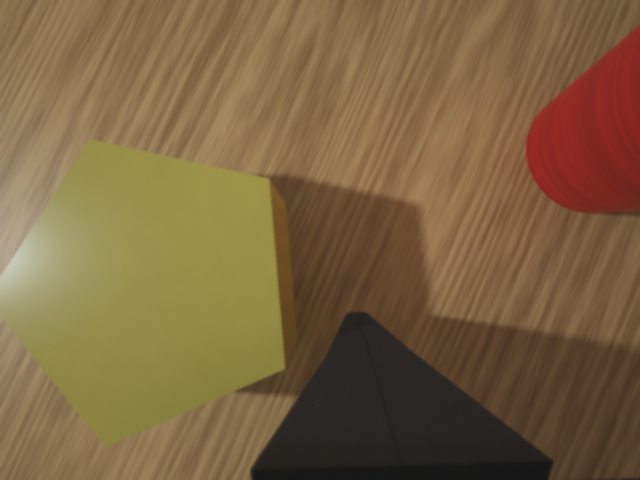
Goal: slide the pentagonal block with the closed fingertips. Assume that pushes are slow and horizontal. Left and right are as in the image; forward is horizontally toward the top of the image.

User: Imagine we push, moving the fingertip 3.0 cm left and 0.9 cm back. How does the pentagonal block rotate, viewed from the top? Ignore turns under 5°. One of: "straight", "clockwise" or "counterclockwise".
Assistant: clockwise

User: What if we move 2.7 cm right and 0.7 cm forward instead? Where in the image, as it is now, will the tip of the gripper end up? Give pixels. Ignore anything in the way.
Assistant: [440, 296]

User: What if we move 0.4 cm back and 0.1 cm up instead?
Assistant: [356, 331]

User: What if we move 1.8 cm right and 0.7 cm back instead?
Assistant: [411, 340]
